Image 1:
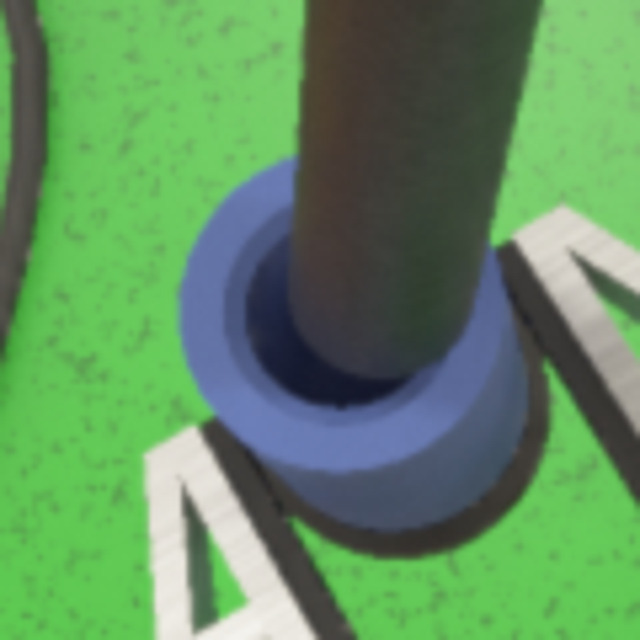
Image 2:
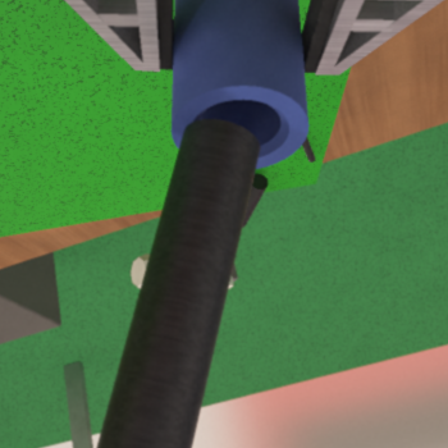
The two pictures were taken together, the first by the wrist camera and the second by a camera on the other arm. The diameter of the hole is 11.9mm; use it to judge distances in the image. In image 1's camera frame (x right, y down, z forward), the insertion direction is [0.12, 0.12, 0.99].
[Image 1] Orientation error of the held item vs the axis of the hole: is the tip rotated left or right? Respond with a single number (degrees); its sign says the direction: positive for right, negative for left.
-8
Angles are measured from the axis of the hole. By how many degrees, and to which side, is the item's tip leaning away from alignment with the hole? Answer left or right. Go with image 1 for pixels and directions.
8 degrees, left
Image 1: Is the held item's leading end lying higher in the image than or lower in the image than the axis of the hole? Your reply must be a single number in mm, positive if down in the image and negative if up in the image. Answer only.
-0.6
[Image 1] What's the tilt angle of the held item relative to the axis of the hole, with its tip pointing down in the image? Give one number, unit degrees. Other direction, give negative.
11
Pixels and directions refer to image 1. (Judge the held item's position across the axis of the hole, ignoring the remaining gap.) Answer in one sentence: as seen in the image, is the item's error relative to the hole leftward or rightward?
Its error is rightward.
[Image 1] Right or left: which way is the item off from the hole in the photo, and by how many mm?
Right, 2.7 mm
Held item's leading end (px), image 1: (381, 290)
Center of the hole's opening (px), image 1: (340, 308)
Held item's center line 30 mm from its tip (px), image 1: (413, 64)
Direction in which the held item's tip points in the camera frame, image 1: [-0.02, 0.31, 0.95]
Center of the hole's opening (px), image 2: (239, 132)
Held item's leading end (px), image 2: (221, 141)
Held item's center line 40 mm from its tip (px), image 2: (150, 423)
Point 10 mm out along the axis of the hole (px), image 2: (241, 191)
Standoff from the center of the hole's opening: 2.4 mm
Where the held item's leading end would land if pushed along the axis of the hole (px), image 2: (221, 128)
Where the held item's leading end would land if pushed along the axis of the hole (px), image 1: (385, 297)
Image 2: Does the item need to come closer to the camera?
No.
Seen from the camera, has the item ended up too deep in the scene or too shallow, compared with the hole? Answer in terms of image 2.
Too shallow
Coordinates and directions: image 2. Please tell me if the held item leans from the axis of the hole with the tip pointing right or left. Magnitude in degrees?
Right, 13°
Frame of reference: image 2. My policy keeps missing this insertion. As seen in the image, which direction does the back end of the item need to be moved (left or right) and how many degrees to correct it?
Right, 13 degrees
